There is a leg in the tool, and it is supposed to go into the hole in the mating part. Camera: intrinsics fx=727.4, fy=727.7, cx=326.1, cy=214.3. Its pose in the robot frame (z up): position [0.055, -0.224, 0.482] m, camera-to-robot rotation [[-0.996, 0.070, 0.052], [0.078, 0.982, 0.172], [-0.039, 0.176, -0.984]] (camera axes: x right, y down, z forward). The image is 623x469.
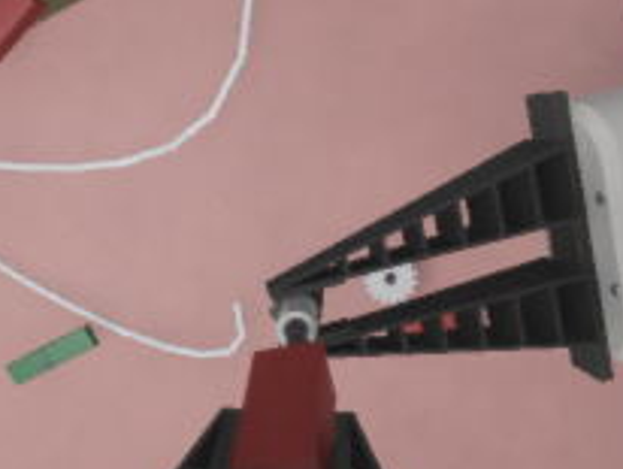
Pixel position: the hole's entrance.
(296, 330)
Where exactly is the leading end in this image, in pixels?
(298, 344)
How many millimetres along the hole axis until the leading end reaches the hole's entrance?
Unclear at this size: about 7 to 32 mm. A closer look would settle it.
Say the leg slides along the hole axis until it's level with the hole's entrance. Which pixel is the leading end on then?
(299, 334)
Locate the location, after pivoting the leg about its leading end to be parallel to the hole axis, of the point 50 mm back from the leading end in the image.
(286, 414)
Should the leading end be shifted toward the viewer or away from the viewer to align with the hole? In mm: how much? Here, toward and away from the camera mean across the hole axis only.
Toward, 1.1 mm
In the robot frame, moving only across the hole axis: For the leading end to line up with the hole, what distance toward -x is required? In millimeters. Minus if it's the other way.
-1.1
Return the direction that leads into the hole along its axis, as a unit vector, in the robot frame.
[0.02, 0.00, -1.00]
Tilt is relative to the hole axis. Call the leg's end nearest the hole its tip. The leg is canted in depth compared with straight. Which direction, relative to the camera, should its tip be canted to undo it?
Away from the camera
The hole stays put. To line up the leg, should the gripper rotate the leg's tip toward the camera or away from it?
Rotate the tip 10° away from the camera.
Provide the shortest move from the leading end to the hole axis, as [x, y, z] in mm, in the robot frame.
[1.1, -1.4, 0.0]
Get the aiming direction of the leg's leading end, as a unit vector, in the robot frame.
[0.01, -0.18, -0.98]
